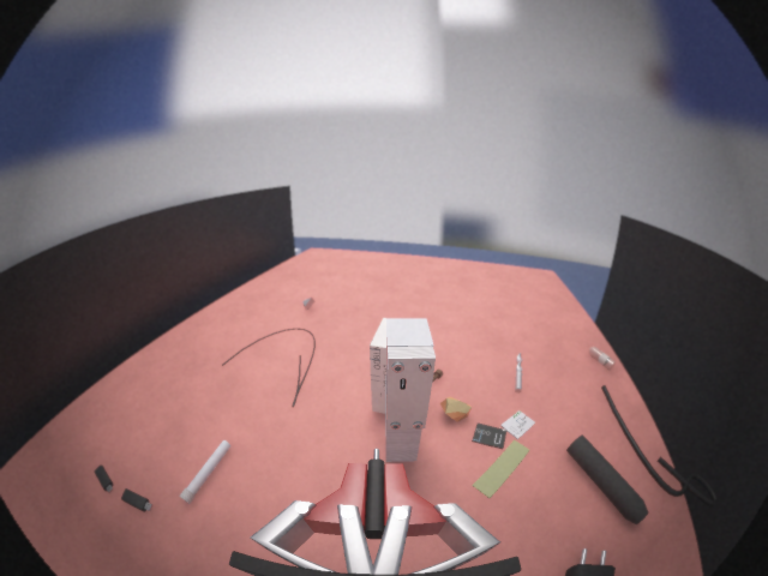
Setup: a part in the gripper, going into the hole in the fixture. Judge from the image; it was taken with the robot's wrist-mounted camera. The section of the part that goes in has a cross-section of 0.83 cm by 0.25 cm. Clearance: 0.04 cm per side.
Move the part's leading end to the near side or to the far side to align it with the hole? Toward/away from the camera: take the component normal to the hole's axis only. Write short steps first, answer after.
Leading end at (376, 453), hole at (403, 384)
Gap along the axis ≈ 50.9 mm
Pushed straight in, it lands at (378, 376)
Its miss has a component of 8.5 px to the near side
Scale that way ≈ 1.26 px/mm
Offset = 8.5 / 1.26 = 6.7 mm
=> far side
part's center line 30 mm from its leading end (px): (375, 516)
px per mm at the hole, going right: 1.7
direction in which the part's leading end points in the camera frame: [0.00, -0.40, 0.92]
